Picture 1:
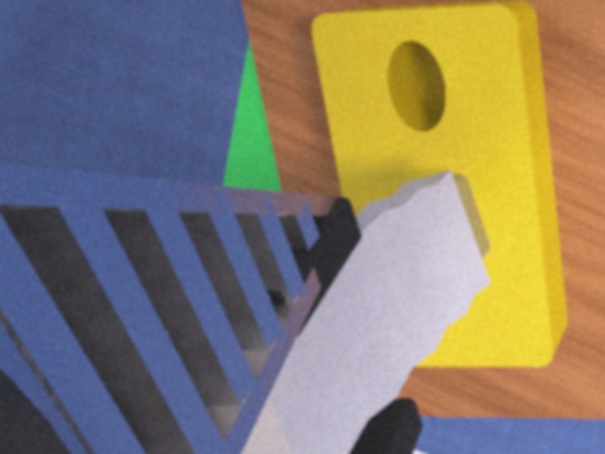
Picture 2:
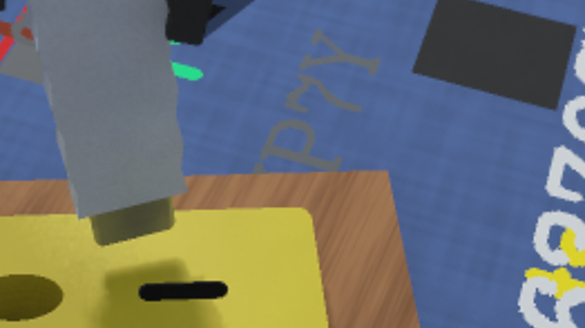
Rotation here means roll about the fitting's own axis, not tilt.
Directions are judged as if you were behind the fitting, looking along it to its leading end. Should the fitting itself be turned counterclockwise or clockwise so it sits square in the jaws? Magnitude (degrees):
13° clockwise
